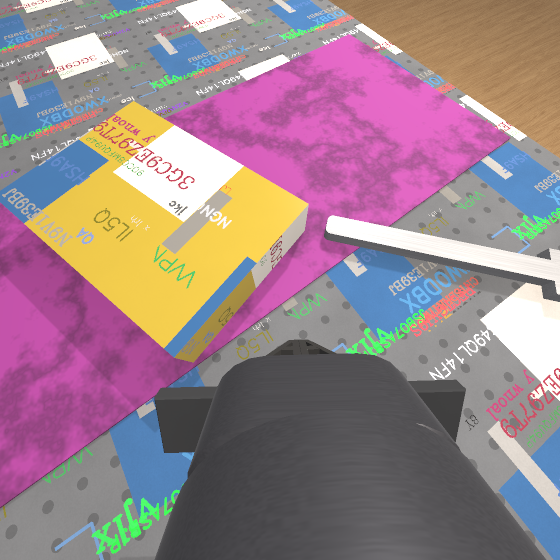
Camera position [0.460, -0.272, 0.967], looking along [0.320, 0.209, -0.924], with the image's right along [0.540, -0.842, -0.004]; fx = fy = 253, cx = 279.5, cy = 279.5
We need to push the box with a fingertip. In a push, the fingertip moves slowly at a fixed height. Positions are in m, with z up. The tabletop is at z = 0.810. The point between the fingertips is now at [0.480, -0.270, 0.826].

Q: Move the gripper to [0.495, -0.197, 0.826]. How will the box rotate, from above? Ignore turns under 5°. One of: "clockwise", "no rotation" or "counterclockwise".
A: no rotation

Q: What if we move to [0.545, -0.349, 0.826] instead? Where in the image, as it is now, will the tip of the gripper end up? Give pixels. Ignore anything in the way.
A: [480, 327]

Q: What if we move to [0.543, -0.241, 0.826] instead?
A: [310, 239]

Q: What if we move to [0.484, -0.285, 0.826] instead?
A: [327, 357]

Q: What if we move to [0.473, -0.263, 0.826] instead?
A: [280, 352]
